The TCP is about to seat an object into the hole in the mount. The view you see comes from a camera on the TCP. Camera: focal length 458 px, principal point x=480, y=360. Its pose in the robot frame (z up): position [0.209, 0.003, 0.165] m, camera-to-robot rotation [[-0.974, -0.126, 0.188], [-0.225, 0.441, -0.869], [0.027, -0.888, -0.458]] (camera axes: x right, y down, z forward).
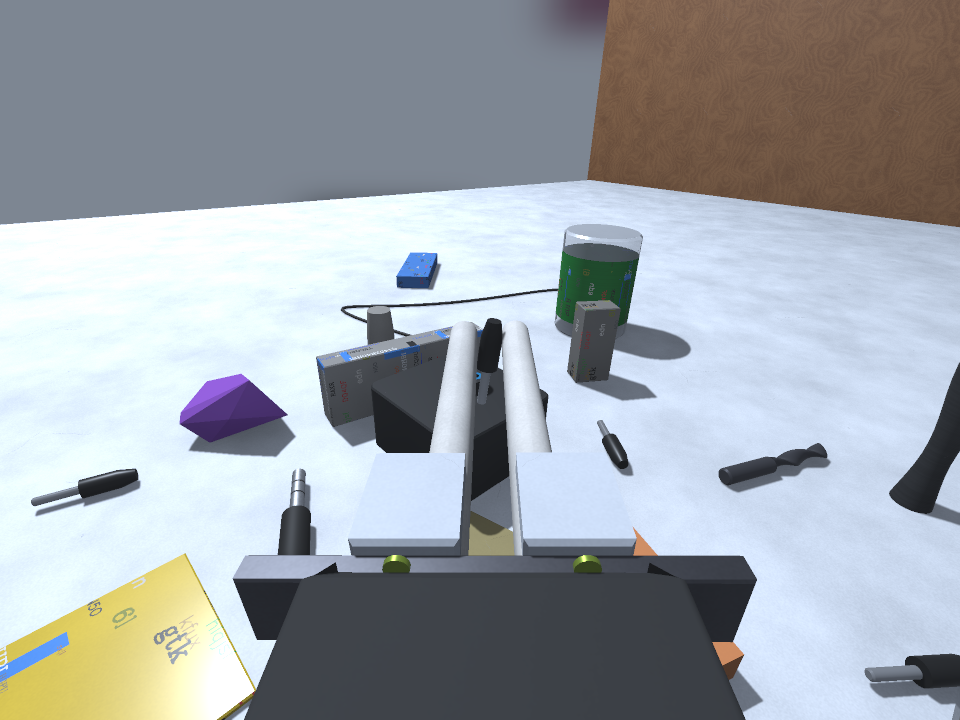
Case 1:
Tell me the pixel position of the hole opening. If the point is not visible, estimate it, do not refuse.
x=475, y=375

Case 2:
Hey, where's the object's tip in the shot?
x=481, y=403

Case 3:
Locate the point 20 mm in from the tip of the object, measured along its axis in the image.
x=487, y=363

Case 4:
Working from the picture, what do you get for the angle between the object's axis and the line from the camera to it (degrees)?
58

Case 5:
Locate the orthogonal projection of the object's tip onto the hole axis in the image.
x=475, y=359

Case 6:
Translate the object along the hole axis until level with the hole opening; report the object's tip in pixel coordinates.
x=480, y=420

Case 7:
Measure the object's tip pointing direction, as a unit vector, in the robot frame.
[0.10, 0.02, -0.99]

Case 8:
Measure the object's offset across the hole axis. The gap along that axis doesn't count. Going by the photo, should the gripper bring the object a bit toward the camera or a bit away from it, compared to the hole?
A bit away from the camera, 41.9 mm.

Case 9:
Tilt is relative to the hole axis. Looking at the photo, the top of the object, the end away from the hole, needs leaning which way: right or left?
left

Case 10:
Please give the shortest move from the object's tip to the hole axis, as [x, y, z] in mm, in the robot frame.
[12.3, -40.2, 0.0]

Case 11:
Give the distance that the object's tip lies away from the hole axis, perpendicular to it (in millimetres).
42.0

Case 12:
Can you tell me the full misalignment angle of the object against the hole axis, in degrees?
6
